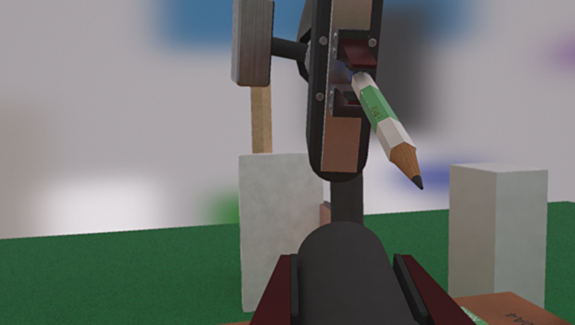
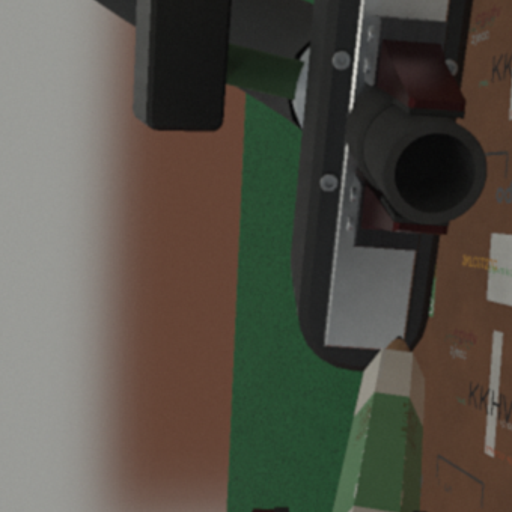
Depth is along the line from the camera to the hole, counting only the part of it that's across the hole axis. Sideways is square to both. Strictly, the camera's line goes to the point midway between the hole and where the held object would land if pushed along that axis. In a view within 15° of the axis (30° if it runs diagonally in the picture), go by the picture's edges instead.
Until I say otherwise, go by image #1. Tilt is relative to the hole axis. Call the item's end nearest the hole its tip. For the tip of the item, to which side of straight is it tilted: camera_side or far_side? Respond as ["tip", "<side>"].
["tip", "far_side"]
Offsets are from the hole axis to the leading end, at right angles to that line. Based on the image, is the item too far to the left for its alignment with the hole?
No
